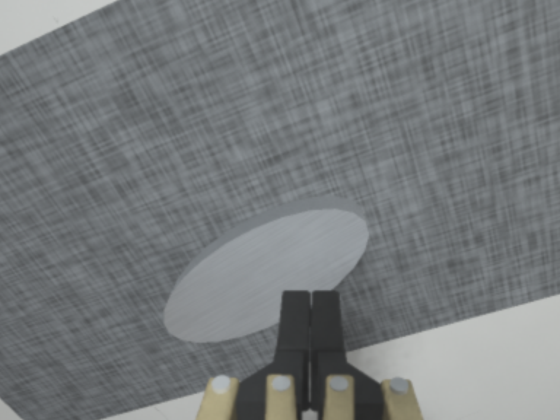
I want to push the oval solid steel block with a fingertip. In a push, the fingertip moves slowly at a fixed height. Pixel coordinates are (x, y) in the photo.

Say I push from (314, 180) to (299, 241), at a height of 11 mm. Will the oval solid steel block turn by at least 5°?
Yes
